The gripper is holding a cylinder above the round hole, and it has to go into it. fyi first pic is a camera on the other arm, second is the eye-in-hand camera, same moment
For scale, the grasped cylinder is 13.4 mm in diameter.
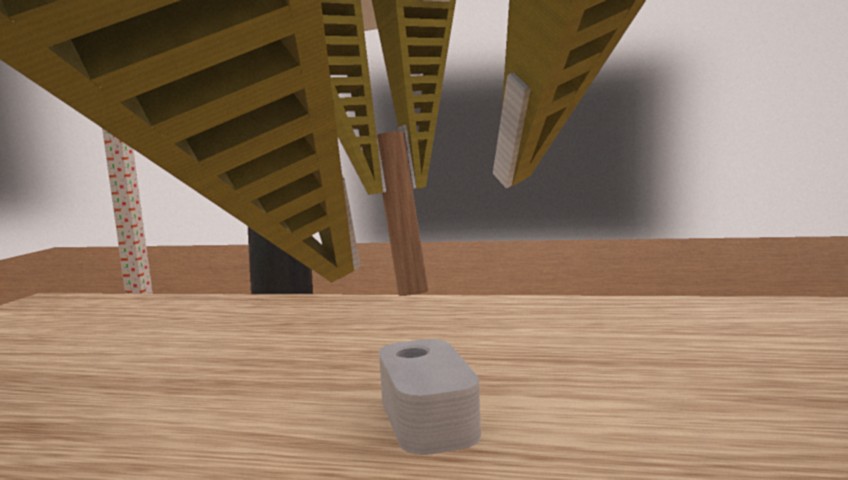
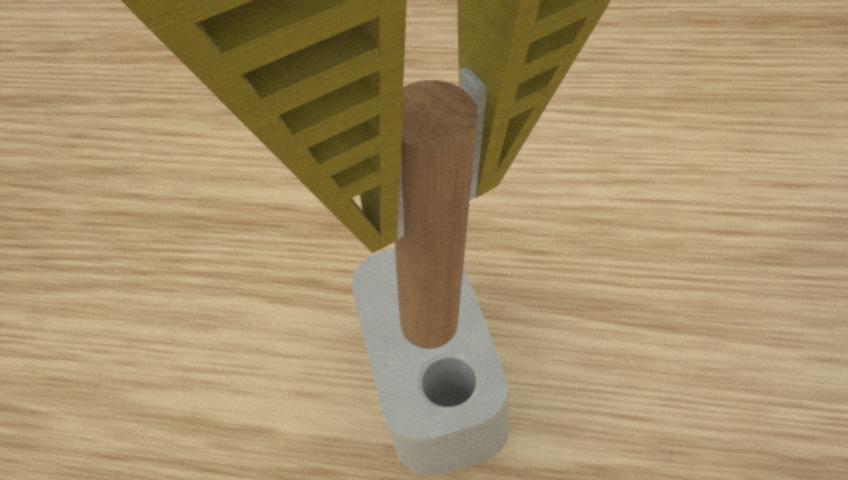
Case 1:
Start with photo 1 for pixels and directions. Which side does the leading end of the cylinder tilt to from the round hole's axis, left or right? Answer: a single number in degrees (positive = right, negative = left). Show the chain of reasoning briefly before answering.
Leading end at [413, 293]
50 mm back along its center line: [395, 180]
If it were straight, that would be at [407, 179]
The difference has a component of 12.1 px left
At about 2.32 px/mm, that's 12.1 / 2.32 = 5.2 mm
Its top leans asin(5.2 / 50) = 6° that way, so its leading end points right
Answer: +6
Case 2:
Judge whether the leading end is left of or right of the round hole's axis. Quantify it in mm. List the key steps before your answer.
Leading end at [413, 293], round hole at [411, 351]
Gap along the axis ≈ 27.0 mm
Pushed straight in, it lands at [416, 351]
Its miss has a component of 4.9 px right
Scale that way ≈ 2.23 px/mm
Offset = 4.9 / 2.23 = 2.2 mm
Answer: right, 2.2 mm
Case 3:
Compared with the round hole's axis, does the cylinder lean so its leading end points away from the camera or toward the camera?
toward
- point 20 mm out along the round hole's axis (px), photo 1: [409, 308]
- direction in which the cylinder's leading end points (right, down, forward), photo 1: [0.16, 0.99, 0.04]
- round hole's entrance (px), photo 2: [448, 379]
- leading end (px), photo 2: [428, 322]
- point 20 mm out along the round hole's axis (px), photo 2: [441, 339]
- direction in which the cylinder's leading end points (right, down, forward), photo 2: [0.00, 0.53, 0.85]
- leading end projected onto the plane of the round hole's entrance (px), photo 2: [440, 378]
